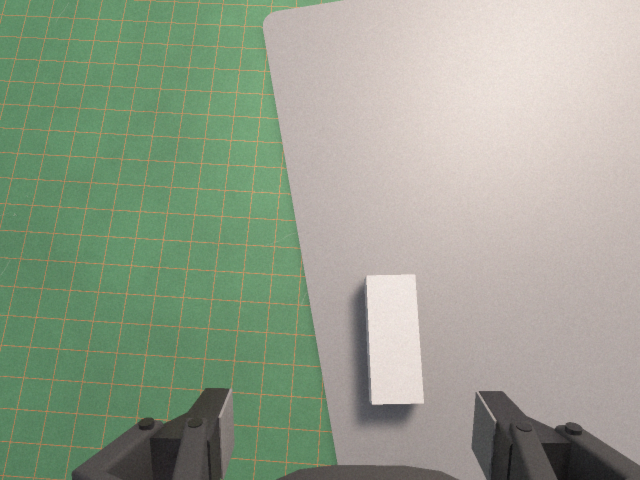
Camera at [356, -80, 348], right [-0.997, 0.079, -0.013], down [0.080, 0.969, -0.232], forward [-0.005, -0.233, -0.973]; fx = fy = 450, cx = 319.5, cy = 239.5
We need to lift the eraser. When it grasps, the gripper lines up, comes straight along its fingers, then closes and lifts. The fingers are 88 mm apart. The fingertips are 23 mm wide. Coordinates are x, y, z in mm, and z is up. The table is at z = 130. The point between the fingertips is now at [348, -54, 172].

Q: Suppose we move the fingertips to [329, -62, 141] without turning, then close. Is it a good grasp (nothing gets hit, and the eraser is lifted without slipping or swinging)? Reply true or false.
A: true

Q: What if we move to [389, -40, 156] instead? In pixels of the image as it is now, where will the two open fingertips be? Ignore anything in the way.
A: [140, 456] and [362, 459]

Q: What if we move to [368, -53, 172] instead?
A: [180, 422] and [419, 425]

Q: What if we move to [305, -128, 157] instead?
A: [334, 224] and [535, 225]
